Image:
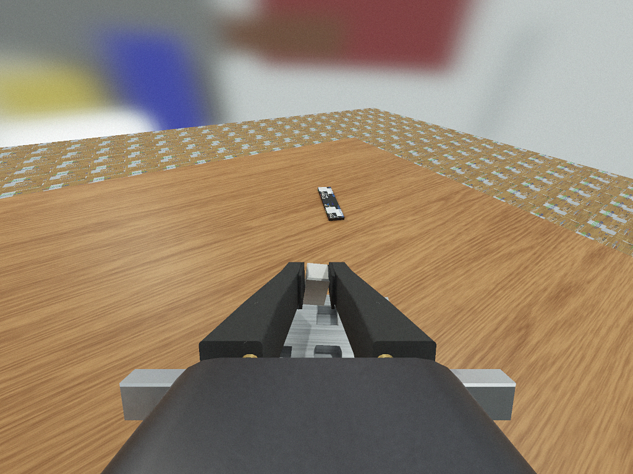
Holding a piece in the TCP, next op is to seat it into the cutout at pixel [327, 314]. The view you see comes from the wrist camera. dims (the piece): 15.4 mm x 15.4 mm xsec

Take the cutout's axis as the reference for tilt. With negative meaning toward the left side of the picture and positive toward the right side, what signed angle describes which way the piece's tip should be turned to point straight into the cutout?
+5°

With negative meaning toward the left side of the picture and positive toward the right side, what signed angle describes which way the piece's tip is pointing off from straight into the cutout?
-5°

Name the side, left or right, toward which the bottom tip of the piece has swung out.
left

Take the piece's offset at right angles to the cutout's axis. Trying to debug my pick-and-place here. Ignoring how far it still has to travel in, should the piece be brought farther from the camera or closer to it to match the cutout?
Farther

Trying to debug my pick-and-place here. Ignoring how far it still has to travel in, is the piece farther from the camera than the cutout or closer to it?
Closer

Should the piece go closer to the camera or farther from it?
Farther

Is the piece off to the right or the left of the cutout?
It's off to the left.
